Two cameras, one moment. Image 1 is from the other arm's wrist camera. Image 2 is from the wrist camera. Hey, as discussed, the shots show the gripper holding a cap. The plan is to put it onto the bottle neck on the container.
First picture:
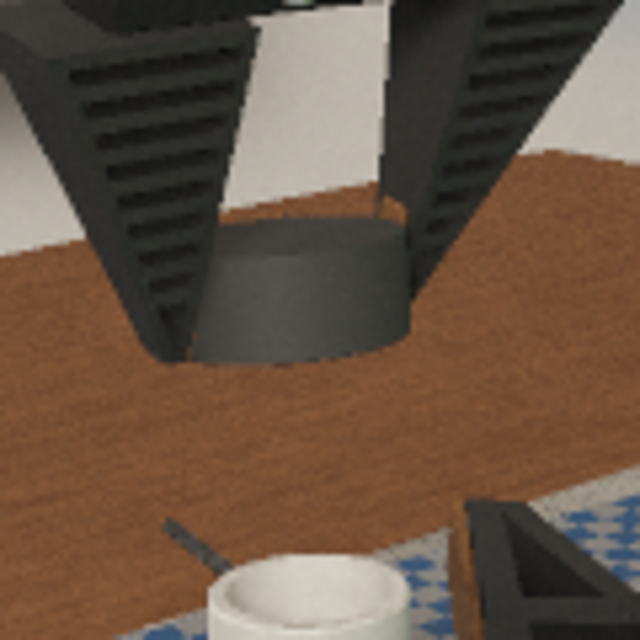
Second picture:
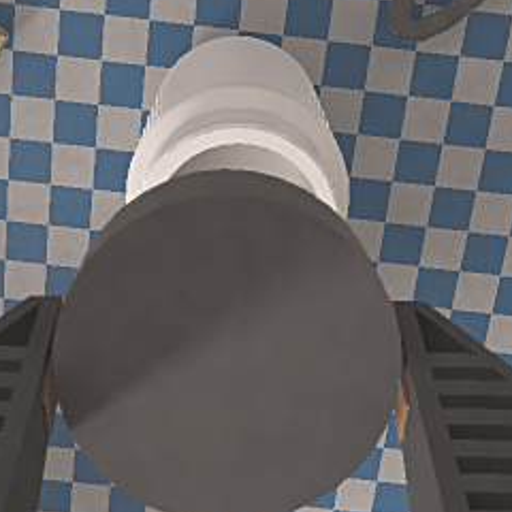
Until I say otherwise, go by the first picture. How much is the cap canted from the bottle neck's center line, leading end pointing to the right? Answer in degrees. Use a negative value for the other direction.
2
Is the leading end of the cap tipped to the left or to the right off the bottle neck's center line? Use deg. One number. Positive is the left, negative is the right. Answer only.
-2
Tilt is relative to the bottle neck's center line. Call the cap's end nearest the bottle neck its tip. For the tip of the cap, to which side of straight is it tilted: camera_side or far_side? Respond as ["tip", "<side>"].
["tip", "camera_side"]
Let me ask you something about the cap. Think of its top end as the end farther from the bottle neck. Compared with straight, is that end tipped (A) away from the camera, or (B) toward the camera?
A
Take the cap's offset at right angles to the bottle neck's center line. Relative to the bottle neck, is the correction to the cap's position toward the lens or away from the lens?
Away from the lens
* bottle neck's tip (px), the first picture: [308, 589]
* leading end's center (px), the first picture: [287, 337]
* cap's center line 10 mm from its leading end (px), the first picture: [283, 277]
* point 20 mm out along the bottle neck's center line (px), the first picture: [303, 478]
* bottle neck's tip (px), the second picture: [237, 227]
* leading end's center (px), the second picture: [226, 323]
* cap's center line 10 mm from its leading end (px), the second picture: [226, 348]
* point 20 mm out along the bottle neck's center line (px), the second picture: [238, 264]
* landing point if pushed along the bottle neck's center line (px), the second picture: [228, 226]
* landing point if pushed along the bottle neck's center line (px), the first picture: [300, 591]
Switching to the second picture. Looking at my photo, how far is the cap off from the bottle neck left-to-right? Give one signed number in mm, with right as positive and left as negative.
-1.7 mm
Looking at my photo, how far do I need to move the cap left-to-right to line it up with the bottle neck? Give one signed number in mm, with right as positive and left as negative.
+1.7 mm
